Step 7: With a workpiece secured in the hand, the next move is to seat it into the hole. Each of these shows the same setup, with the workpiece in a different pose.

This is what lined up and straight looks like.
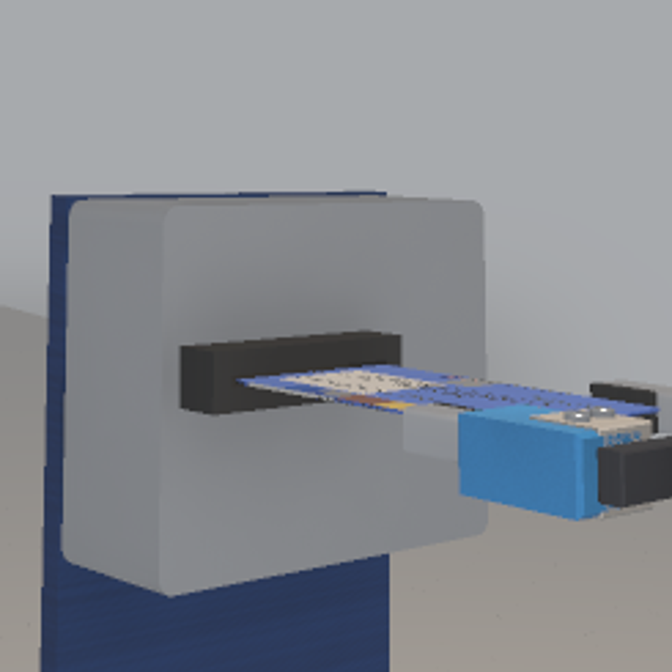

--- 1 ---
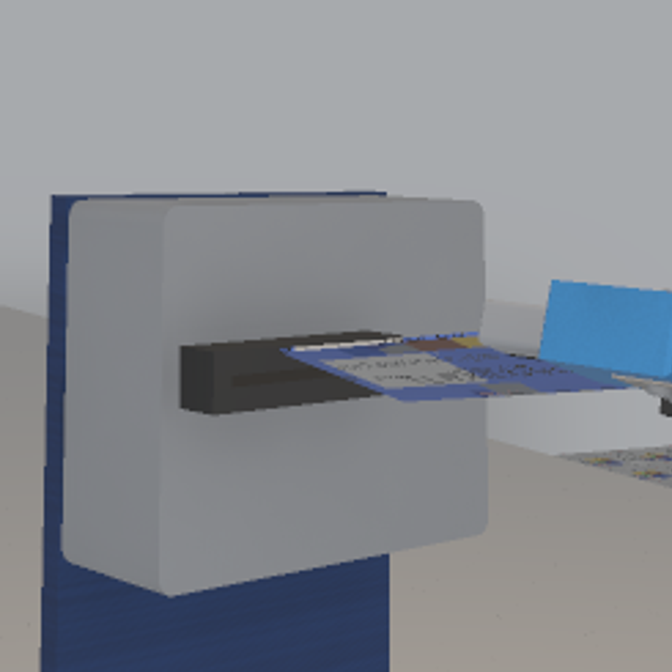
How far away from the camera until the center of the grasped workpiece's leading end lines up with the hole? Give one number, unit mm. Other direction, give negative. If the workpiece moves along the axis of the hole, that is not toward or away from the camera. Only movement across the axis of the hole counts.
6.7
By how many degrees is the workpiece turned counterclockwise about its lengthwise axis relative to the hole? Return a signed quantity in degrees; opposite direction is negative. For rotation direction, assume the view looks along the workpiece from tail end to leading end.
-17
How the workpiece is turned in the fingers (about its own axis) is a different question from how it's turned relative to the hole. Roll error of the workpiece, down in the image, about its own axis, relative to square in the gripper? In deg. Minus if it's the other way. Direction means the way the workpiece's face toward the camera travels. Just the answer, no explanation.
1
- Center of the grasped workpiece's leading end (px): (343, 376)

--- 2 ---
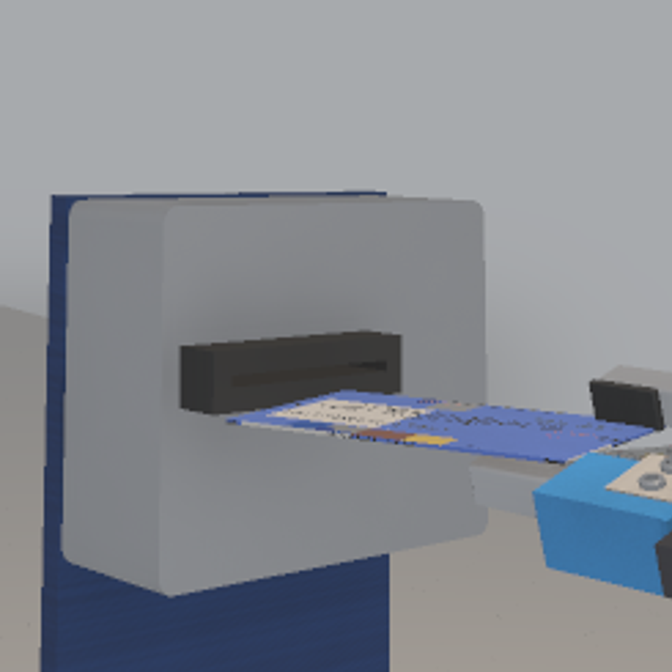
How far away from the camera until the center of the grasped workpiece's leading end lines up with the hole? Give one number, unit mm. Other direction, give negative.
16.2
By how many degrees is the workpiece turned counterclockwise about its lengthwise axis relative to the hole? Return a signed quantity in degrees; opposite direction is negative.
1
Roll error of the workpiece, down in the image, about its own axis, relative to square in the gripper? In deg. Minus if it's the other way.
-15
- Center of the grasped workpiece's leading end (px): (288, 405)

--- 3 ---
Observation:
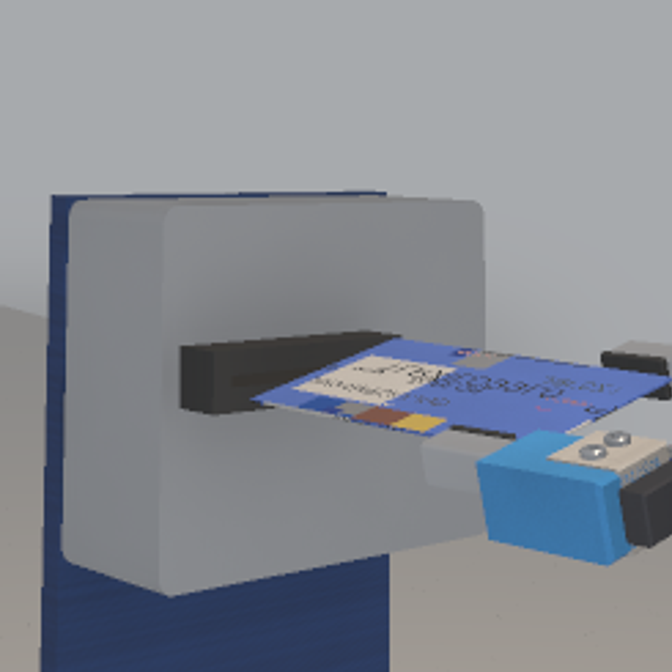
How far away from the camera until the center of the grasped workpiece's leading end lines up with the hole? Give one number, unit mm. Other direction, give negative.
-2.1
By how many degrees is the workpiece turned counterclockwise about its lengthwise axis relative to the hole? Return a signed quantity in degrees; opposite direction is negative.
12
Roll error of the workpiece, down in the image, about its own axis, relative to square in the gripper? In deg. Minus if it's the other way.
0
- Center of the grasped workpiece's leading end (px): (325, 368)

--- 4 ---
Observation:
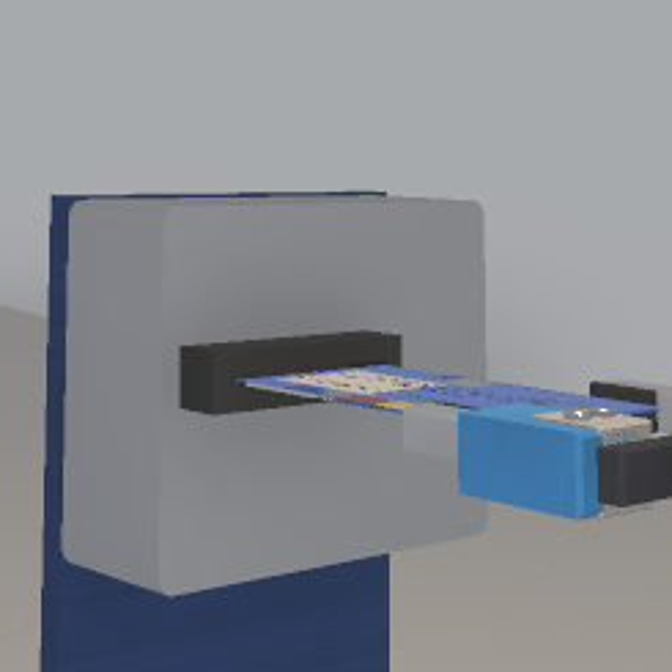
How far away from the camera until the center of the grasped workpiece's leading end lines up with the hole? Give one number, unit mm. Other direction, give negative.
0.1
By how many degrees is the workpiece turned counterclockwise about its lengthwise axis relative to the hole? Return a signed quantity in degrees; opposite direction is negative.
0
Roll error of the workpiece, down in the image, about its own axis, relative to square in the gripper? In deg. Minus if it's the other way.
0
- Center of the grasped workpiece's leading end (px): (312, 374)
